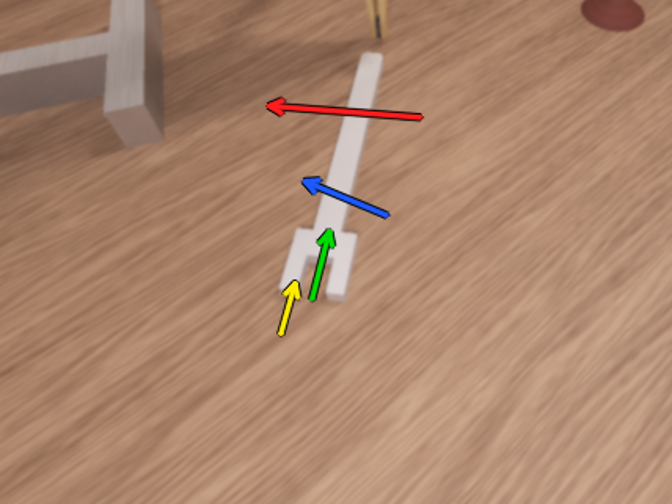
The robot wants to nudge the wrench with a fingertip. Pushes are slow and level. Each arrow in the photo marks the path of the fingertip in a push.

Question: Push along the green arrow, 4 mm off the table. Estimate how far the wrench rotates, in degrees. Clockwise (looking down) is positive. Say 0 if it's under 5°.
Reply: 0
